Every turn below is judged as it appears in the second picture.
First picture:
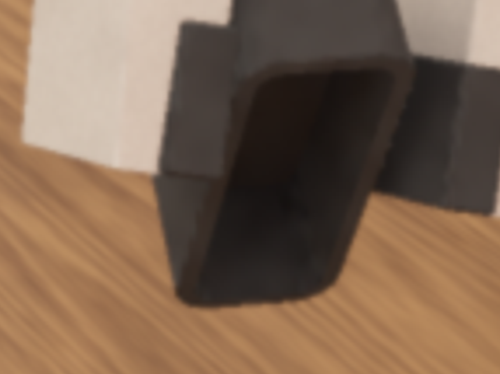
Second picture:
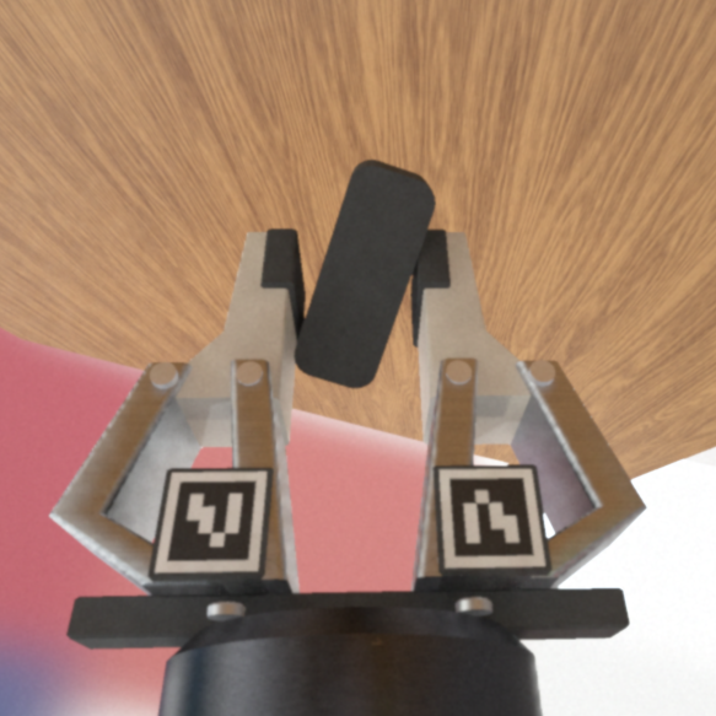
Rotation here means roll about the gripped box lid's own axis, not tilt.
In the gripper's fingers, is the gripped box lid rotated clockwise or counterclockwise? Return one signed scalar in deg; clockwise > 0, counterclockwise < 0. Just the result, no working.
18
